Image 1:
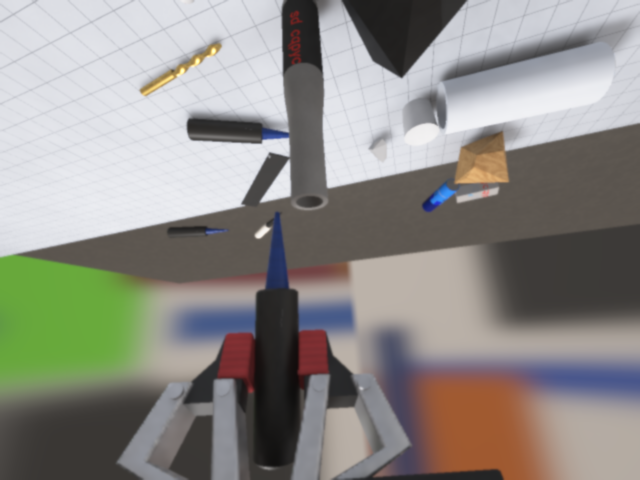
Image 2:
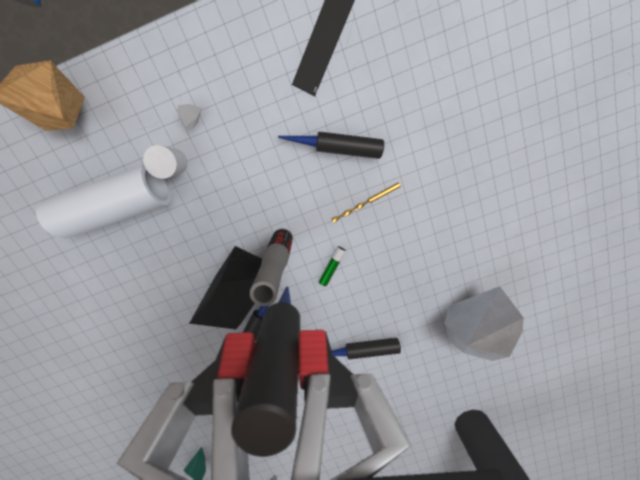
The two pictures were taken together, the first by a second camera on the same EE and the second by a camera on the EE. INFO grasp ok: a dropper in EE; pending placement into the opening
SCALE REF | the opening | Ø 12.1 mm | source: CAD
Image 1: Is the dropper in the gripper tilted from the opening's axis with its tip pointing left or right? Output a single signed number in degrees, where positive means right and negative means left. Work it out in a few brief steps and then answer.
Tip at (277,212)
50 mm back along its center line: (277,328)
If it were straight, that would be at (278,328)
The difference has a component of 1.6 px left
At about 2.53 px/mm, that's 1.6 / 2.53 = 0.6 mm
Its back end leans asin(0.6 / 50) = 1° that way, so its tip points right
Final answer: 1

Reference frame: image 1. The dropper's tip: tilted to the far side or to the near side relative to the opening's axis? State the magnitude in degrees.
Near side, 3°

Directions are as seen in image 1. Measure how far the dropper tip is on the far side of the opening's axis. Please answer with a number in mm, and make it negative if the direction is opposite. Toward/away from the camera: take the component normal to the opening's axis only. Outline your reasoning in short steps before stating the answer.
Image 1: tip at (277,212), opening at (309,202)
Image 2: tip at (287,288), opening at (263,294)
Let g be the gap along the axis, d the offset away from image 1's camera, and s the offset to the right in image 1
s ≈ -14.5 mm
In image 1 it looks 3.9 mm out along the axis: 0.9 g + 0.43 d + 0.03 s = 3.9
In image 2 it looks -7.4 mm out along the axis: 0.49 g - 0.83 d + 0.27 s = -7.4
Solving: g = 2.2 mm, d = 5.5 mm
Final answer: 5.5
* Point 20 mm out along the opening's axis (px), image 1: (311,245)
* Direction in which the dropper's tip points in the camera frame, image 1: [-0.04, -0.96, 0.27]
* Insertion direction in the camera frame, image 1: [-0.06, -0.95, 0.31]
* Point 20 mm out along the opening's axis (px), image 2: (257,311)
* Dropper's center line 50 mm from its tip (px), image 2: (279,336)
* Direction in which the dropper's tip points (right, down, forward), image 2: [-0.05, -0.24, 0.97]
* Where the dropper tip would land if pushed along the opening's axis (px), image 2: (287,286)
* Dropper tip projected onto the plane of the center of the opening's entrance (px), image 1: (277,208)

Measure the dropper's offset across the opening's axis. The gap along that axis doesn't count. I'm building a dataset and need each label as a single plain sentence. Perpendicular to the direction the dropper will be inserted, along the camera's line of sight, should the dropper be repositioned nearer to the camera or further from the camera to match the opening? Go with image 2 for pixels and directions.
It should be repositioned further from the camera.
